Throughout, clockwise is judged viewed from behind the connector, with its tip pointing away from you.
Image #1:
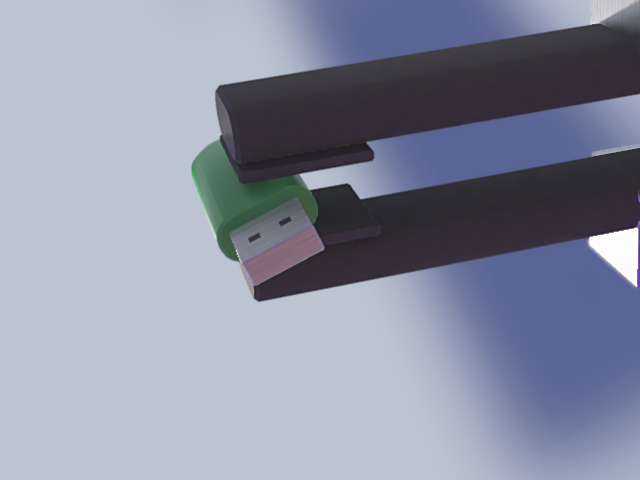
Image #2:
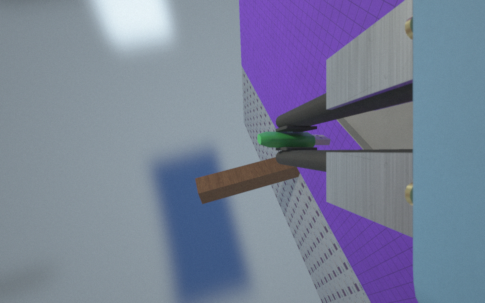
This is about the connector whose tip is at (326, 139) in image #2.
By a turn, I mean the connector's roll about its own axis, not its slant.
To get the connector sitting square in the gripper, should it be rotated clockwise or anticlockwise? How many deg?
Anticlockwise, 19°
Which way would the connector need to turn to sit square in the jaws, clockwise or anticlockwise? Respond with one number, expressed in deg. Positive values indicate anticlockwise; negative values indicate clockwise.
19
